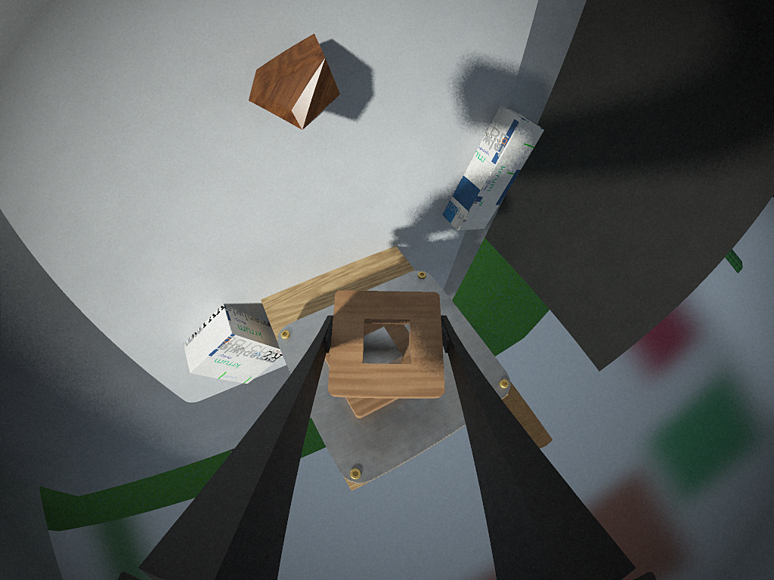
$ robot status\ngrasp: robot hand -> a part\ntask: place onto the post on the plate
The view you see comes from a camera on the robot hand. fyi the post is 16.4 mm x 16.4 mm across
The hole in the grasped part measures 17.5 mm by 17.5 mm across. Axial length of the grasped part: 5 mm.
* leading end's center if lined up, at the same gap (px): x=378, y=332
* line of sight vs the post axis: 25.1°
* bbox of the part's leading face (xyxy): [329, 295, 442, 398]
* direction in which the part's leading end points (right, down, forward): [-0.02, 0.46, 0.89]
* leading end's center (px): x=386, y=345

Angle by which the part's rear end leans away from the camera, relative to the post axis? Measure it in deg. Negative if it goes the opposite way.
-8.4

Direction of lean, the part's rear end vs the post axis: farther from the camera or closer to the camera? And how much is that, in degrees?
closer, 8.4°

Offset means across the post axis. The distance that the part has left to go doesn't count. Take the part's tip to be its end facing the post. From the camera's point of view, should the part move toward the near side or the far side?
Toward the far side.

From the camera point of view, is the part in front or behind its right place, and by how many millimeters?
In front, 5 mm
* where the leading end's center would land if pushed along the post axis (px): x=384, y=360
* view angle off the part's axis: 17.6°
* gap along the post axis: 15 mm

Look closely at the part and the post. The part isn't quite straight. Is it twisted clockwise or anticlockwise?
clockwise

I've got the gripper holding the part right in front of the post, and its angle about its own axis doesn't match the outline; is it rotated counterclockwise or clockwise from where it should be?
It's rotated 30.3° clockwise from where it should be.
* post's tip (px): x=376, y=348
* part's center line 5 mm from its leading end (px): x=386, y=341
